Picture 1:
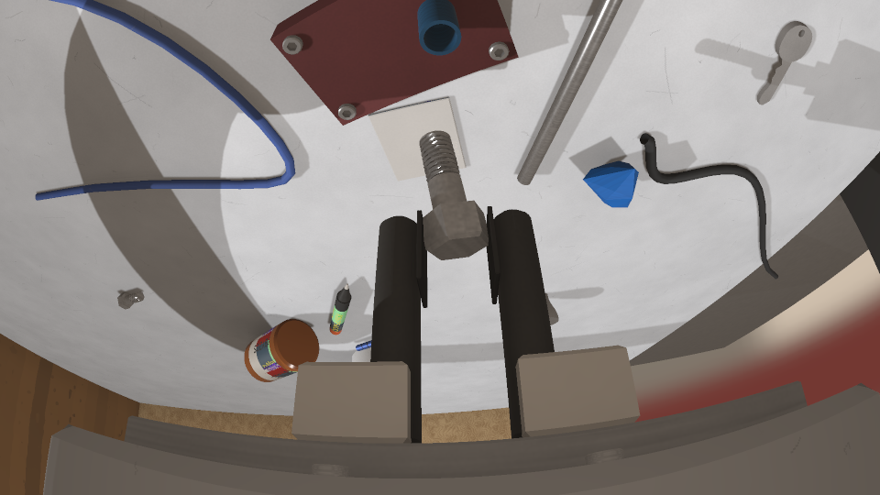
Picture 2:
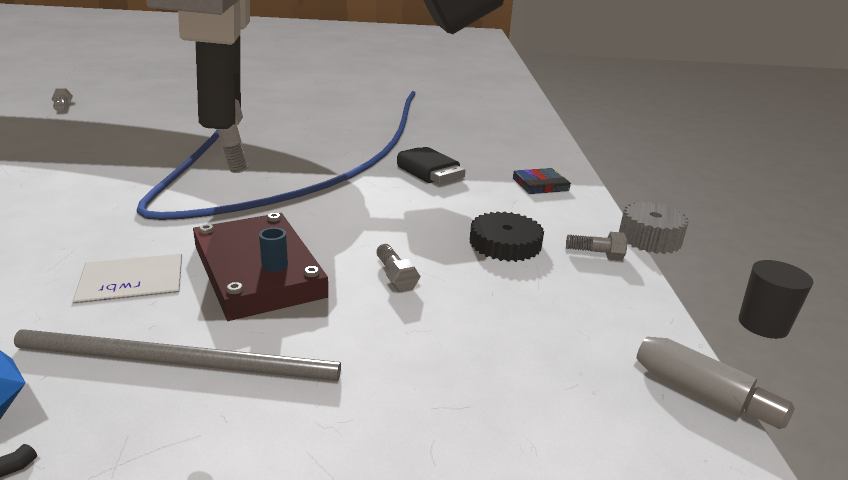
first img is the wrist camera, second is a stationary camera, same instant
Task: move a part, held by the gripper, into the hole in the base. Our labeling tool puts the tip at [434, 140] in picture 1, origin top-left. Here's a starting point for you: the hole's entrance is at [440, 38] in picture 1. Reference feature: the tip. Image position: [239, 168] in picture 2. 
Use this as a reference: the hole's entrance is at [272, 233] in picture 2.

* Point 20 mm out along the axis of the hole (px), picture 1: [446, 78]
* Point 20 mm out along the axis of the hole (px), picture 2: [269, 191]
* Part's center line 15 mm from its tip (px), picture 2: [229, 136]
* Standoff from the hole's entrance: 29 mm
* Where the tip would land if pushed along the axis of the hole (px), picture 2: [245, 229]
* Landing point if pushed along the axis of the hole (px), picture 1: [428, 74]

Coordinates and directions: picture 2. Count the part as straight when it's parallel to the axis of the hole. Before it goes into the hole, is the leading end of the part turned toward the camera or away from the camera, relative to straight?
away

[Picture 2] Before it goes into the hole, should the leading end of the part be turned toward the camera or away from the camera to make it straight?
toward

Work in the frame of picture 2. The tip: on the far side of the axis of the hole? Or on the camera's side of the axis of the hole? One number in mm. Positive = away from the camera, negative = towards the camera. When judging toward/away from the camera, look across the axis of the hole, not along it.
6

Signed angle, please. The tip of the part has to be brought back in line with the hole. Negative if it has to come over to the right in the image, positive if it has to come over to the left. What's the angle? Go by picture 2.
10°

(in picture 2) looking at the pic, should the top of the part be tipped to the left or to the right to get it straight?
right

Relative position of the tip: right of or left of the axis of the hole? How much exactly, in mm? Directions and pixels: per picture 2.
Left, 11 mm

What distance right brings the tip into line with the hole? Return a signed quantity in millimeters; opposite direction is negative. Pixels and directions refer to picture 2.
11

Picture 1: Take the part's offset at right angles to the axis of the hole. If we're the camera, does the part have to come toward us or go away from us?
toward us
